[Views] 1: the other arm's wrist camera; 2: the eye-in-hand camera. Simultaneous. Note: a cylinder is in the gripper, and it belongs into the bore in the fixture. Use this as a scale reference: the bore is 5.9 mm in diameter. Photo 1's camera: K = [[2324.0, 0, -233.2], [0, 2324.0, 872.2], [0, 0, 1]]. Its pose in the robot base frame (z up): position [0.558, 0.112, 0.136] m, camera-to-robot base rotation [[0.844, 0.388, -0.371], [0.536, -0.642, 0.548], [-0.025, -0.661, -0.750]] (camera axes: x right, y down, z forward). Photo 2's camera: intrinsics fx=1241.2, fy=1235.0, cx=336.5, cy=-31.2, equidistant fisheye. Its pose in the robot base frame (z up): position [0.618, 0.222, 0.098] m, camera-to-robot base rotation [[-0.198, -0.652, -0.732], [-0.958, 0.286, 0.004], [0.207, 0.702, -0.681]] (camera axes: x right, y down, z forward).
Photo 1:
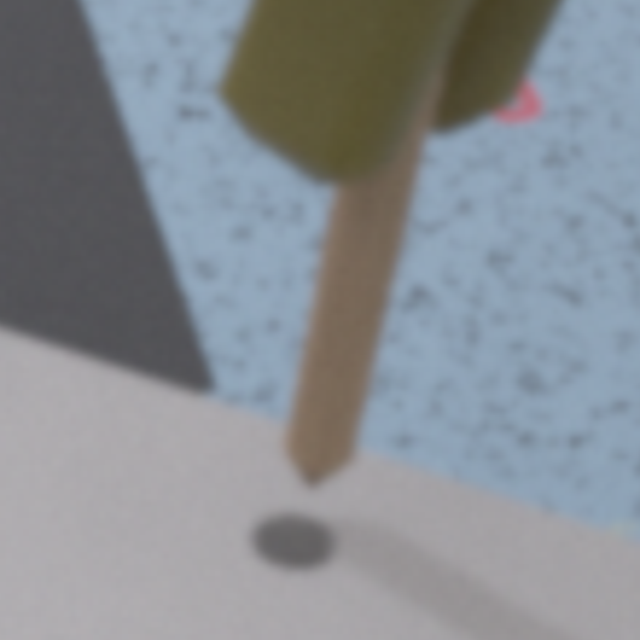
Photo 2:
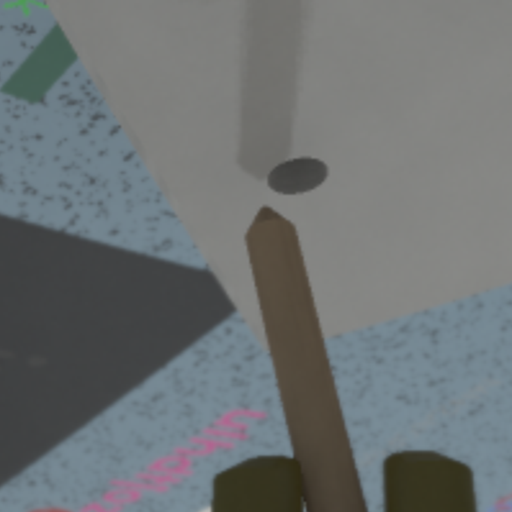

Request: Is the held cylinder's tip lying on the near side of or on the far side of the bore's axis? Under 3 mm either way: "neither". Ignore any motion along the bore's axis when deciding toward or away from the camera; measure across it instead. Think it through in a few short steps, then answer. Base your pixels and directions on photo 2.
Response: Photo 2: tip at (264, 209), bore at (297, 176)
Photo 1: tip at (311, 482), bore at (294, 541)
Let g be the gap along the axis, d the offset away from photo 2's camera, and s the offset to the right in photo 2
s ≈ -3.7 mm
In photo 2 it looks 2.3 mm out along the axis: 0.83 g + 0.56 d + 0.01 s = 2.3
In photo 1 it looks 0.4 mm across the axis (right is positive): -0.91 d - 0.4 s = 0.4
Solving: g = 2.0 mm, d = 1.2 mm
Answer: neither

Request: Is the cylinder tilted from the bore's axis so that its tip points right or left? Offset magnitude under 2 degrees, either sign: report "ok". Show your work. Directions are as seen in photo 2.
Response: Tip at (264, 209)
20 mm back along its center line: (308, 395)
If it were straight, that would be at (306, 399)
The difference has a component of 3.5 px right
At about 11.79 px/mm, that's 3.5 / 11.79 = 0.3 mm
Its tail end leans asin(0.3 / 20) = 1° that way, so its tip points left
Answer: ok

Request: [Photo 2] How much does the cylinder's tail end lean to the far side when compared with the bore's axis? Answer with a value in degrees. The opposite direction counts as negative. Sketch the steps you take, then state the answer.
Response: Tip at (264, 209)
20 mm back along its center line: (308, 395)
If it were straight, that would be at (306, 399)
The difference has a component of 2.3 px to the near side
At about 4.7 px/mm, that's 2.3 / 4.7 = 0.5 mm
Its tail end leans asin(0.5 / 20) = 1° that way, so its tip points to the far side
Answer: -1
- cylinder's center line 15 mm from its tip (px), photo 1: (351, 298)
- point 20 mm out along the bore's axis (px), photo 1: (341, 289)
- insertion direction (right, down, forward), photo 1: [0.03, 0.66, 0.75]
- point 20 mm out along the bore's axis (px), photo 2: (342, 362)
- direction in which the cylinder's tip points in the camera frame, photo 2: [-0.22, -0.68, 0.70]
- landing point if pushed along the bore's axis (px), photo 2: (261, 191)
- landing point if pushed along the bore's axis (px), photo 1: (307, 506)
